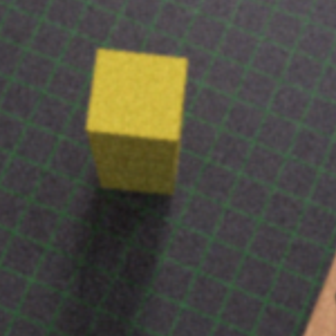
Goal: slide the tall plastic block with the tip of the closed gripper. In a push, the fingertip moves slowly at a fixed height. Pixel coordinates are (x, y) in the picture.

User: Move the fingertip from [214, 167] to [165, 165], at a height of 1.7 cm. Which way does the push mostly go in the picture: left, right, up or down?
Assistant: left

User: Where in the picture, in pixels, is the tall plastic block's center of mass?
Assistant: [139, 129]

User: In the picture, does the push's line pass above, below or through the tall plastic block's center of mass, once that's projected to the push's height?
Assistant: Below it

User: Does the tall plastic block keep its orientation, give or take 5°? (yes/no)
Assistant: no
